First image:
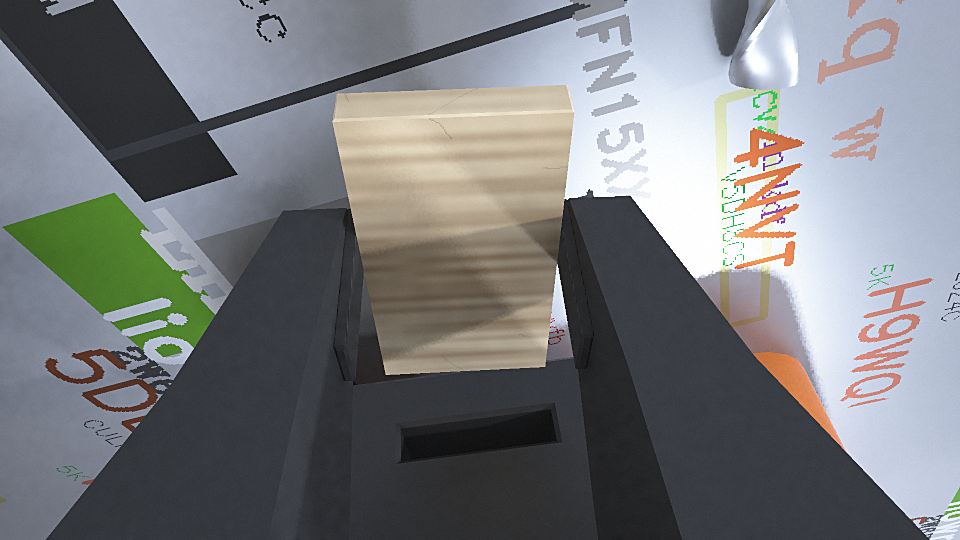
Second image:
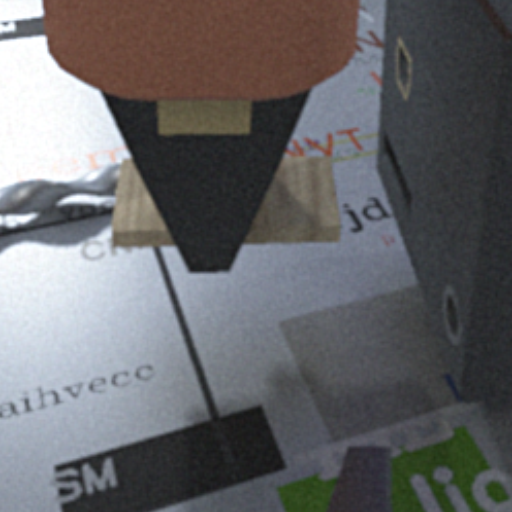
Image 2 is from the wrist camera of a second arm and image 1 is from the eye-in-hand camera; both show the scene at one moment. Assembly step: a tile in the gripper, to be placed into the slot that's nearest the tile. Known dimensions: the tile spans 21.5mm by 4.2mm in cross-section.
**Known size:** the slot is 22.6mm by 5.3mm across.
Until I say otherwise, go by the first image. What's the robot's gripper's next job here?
Swing the tile's back end 4 degrees to the left and 2 degrees away from the viewer, pivoting on its leading end. Turn it 3 degrees anticlockwise, as seen from its back end. Move the tile 4.5 mm toward the viewer. Then slide it straight in.
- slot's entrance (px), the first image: (476, 432)
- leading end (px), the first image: (465, 358)
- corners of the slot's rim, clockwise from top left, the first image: (399, 426), (550, 406), (556, 438), (400, 458)
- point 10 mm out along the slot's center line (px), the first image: (470, 395)
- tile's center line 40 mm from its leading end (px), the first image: (454, 119)
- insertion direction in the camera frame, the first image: [0.09, 0.67, 0.73]
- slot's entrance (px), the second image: (396, 173)
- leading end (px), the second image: (335, 197)
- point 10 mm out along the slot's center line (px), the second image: (346, 177)
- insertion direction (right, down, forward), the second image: [0.97, -0.07, 0.21]
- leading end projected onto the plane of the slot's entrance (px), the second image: (395, 191)
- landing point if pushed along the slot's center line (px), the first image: (473, 405)

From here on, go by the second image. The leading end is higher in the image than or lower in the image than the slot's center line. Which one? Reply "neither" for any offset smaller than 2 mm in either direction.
lower

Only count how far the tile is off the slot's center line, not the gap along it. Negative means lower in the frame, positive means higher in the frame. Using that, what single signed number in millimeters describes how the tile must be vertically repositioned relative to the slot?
+3.6 mm
